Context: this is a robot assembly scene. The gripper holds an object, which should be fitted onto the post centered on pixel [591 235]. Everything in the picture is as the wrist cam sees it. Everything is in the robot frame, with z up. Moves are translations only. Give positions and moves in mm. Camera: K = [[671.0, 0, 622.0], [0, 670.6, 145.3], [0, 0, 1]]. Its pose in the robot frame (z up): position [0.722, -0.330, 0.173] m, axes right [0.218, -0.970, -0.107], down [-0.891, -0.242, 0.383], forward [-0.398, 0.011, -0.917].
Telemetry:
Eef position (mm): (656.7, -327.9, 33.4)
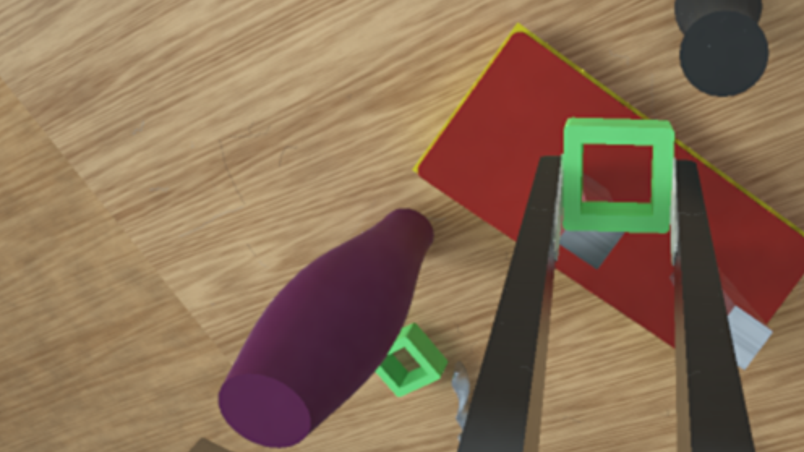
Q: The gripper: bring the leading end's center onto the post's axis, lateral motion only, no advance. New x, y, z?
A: (638.2, -327.0, 39.8)
